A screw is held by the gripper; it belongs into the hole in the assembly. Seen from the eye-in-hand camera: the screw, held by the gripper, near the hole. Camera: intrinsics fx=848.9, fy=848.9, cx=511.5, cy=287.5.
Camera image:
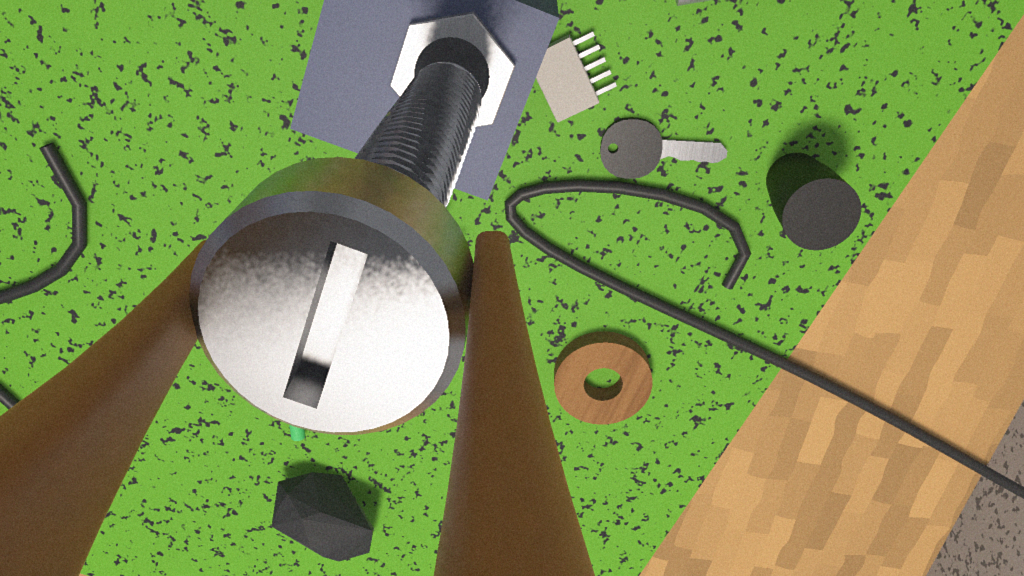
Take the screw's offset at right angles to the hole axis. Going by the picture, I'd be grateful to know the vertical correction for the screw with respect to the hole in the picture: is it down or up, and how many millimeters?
Up, 1.4 mm
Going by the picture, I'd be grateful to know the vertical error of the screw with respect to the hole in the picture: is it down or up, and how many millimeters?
Down, 1.4 mm
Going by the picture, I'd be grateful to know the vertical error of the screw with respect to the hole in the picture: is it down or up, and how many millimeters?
Down, 1.4 mm
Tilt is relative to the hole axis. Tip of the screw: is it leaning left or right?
Right.
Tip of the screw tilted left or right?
Right
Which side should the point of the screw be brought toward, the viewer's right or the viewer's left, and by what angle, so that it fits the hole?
The viewer's left, 2°
